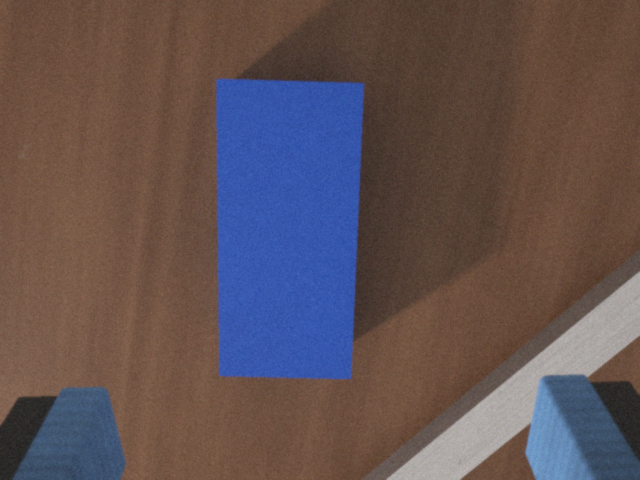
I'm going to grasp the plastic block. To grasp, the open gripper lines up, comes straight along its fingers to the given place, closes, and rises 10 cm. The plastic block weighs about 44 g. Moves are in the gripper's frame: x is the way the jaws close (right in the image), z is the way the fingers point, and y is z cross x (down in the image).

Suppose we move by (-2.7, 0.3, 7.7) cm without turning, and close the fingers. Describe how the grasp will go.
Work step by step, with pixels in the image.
Open fingertips: (102, 225) and (337, 219)
Their height above the table: -0.2 cm
Way in: a finger hits the plastic block at (346, 294).
Answer: A finger hits the plastic block on the way in.
